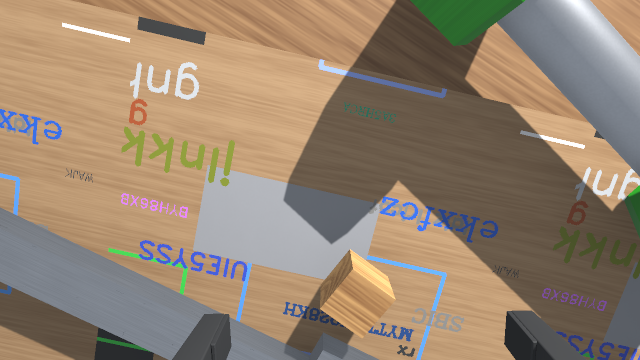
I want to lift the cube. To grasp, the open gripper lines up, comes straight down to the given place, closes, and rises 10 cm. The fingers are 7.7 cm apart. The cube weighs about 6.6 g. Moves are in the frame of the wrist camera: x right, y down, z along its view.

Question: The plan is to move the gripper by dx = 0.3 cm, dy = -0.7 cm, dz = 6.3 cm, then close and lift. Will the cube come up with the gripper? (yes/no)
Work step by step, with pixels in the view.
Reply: Open fingertips: (268, 260) and (444, 258)
Their height above the table: 0.9 cm
Way in: clear.
The fingers overlap it by 1.4 cm from their tips.
They meet a corner or a slope.
That's too steep for friction to hold.
Answer: no

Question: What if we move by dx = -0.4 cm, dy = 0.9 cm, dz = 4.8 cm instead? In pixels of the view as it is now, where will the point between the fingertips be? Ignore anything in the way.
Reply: (343, 306)

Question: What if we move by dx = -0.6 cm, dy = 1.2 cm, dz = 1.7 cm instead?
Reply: (341, 345)

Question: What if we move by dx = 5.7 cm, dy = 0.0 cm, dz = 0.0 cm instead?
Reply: (568, 328)

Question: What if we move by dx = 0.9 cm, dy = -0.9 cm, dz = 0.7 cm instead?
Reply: (394, 290)
